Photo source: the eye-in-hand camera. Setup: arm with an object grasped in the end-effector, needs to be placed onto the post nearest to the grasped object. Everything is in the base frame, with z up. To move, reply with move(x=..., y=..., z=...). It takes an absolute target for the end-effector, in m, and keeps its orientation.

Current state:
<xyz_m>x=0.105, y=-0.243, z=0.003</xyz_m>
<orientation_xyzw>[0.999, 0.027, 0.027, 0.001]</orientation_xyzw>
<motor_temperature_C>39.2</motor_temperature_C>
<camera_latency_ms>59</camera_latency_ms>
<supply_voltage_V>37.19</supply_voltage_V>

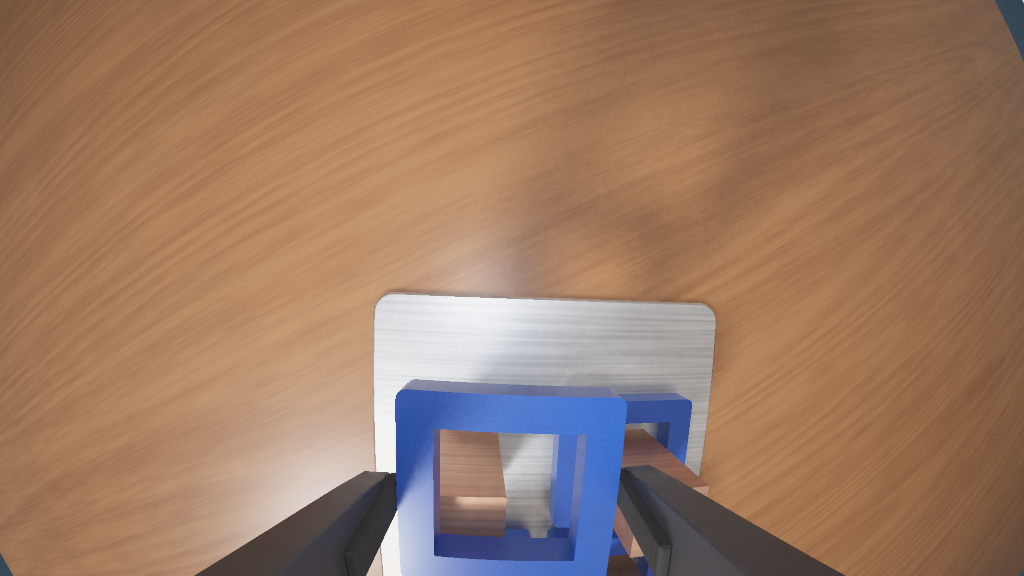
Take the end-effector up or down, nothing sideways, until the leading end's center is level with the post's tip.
move(x=0.105, y=-0.243, z=0.002)
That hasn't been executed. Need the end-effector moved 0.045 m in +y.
move(x=0.105, y=-0.198, z=0.003)
